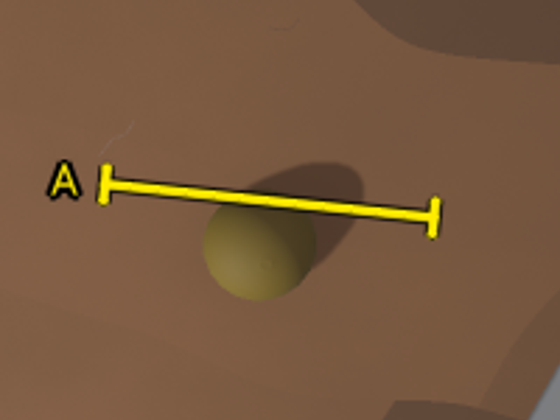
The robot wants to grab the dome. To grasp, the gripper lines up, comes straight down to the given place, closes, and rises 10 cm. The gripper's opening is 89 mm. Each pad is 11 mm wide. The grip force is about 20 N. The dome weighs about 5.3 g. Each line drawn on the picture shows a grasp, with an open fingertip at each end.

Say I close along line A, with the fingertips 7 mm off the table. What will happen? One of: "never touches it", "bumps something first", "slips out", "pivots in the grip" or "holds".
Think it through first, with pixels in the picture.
Open fingertips: (105, 184) and (433, 217)
Way in: clear.
The fingers overlap it by 6 mm from their tips.
They meet a corner or a slope.
That's too steep for friction to hold.
Answer: slips out
